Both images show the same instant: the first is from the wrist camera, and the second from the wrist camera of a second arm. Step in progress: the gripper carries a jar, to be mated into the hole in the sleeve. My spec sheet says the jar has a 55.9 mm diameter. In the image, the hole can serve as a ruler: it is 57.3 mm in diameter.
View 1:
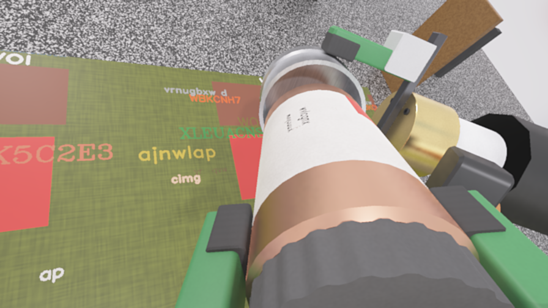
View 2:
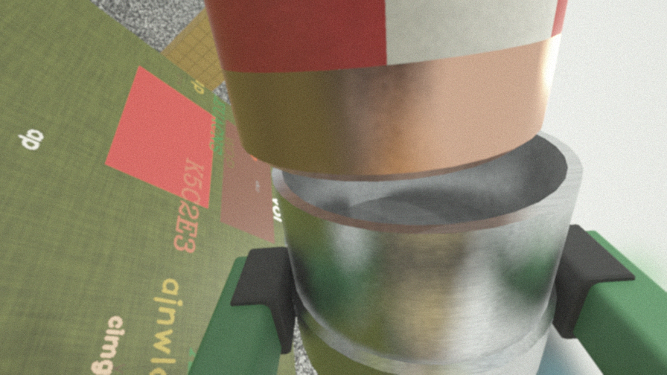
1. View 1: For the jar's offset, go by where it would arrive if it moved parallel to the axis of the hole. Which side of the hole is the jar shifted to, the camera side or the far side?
The far side, 7 mm.
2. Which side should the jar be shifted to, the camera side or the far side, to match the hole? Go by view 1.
The camera side, 7 mm.
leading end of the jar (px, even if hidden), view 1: (312, 131)
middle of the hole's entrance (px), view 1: (311, 115)
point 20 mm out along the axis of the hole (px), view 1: (316, 129)
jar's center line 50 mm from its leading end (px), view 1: (327, 182)
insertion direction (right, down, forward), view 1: [0.01, -0.48, 0.87]
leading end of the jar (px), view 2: (380, 123)
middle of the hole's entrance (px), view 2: (410, 150)
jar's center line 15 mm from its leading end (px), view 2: (377, 44)
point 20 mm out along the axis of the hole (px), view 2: (411, 54)
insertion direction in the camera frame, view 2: [0.11, 0.88, 0.46]
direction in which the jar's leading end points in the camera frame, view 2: [0.11, 0.88, 0.46]
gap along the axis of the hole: 0.008 m
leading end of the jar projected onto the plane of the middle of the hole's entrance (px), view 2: (382, 158)
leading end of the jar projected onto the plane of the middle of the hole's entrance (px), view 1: (311, 126)
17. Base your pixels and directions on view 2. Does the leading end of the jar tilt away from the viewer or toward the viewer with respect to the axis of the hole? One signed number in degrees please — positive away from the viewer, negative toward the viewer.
0
